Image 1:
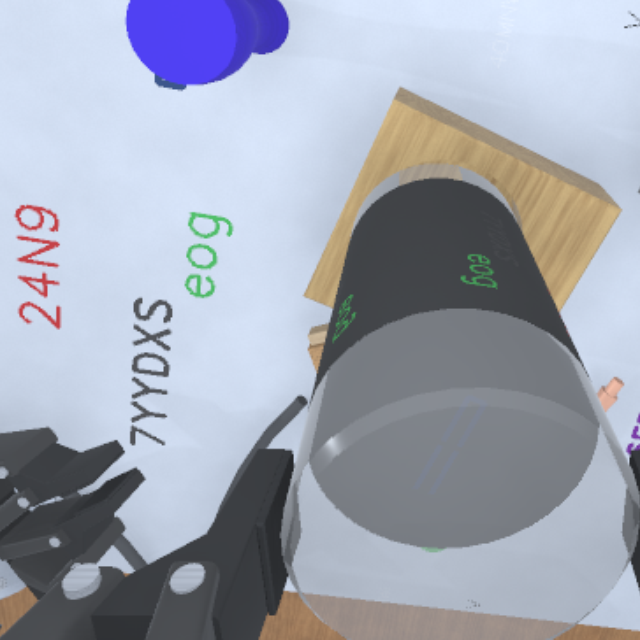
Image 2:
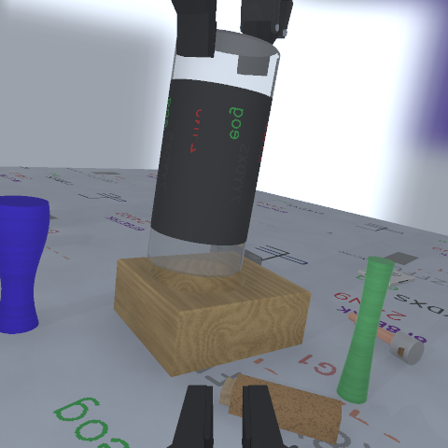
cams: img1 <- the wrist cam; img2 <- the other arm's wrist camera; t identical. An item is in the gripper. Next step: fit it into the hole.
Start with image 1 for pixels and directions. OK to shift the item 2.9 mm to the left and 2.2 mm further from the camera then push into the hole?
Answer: Not yet. That move goes the wrong way. Tilt the item's tail end 3° to the left, pivoting on its leading end. Move the item 2.9 mm to the right and 2.2 mm further from the camera. Then guide it straight in.
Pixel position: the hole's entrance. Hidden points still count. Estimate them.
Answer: [442, 238]
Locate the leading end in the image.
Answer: [435, 241]
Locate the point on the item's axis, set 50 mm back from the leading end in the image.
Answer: [441, 302]
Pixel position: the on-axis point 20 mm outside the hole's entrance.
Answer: [442, 257]
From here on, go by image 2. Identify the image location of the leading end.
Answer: [194, 261]
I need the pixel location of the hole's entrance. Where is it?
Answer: [197, 274]
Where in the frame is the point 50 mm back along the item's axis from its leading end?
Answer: [205, 188]
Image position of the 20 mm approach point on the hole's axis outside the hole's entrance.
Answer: [201, 246]
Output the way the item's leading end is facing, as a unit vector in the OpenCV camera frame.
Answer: [-0.17, 0.97, 0.19]
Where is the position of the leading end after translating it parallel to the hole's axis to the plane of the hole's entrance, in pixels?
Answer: [192, 274]
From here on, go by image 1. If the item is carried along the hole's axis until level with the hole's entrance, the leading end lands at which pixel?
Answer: [435, 233]
